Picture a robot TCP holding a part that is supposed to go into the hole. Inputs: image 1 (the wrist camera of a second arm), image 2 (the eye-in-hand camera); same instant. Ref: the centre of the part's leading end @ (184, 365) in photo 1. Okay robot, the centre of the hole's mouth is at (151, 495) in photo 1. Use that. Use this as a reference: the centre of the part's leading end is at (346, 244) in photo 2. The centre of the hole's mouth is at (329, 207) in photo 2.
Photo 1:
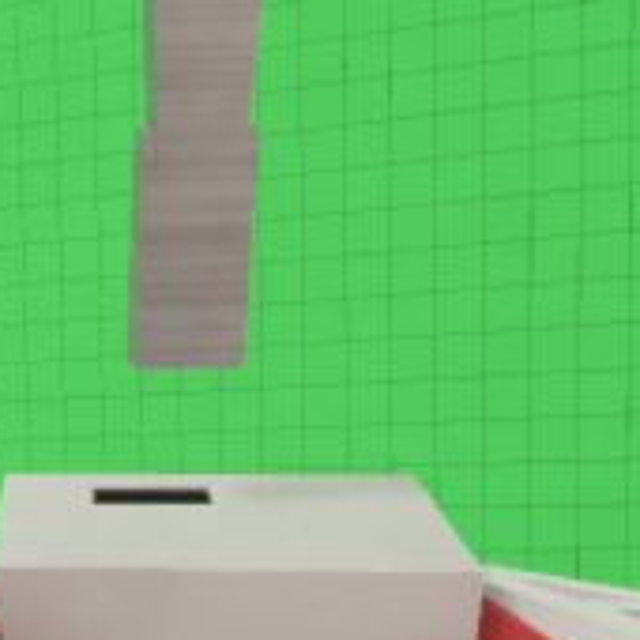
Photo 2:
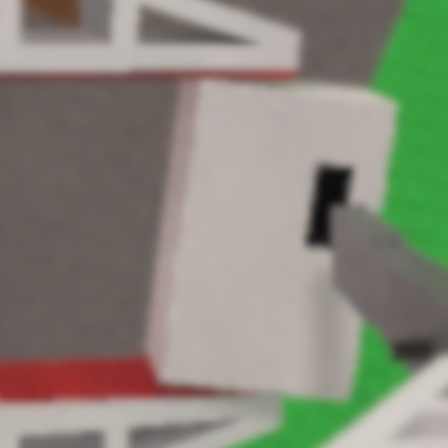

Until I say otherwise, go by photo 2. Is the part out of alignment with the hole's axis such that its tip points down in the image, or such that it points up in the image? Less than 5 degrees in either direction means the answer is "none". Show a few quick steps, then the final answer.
Tip at (346, 244)
30 mm back along its center line: (414, 305)
If it were straight, that would be at (410, 303)
The difference has a component of 2.8 px down in the image
At about 10.04 px/mm, that's 2.8 / 10.04 = 0.3 mm
Its tail end leans asin(0.3 / 30) = 1° that way, so its tip points up in the image
Final answer: none

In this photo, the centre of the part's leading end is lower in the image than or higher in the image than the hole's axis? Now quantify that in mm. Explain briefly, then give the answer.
Tip at (346, 244), hole at (329, 207)
Gap along the axis ≈ 11.5 mm
Pushed straight in, it lands at (326, 226)
Its miss has a component of 19.5 px down in the image
Scale that way ≈ 8.25 px/mm
Offset = 19.5 / 8.25 = 2.4 mm
Final answer: lower, 2.4 mm

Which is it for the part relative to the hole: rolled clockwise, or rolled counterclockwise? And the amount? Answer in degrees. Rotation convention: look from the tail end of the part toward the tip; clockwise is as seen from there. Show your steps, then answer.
Across its tip, its midline runs from (346, 206) to (346, 282)
Matched to the hole, that would run from (352, 206) to (340, 282)
So it's rolled about 9° counterclockwise
Final answer: counterclockwise, 9 degrees
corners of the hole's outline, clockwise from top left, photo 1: (94, 488), (205, 489), (209, 503), (95, 502)
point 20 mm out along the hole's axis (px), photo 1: (159, 264)
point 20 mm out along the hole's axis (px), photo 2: (365, 238)
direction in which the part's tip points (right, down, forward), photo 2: [-0.13, -0.26, 0.96]
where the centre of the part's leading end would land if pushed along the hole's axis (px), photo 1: (178, 495)
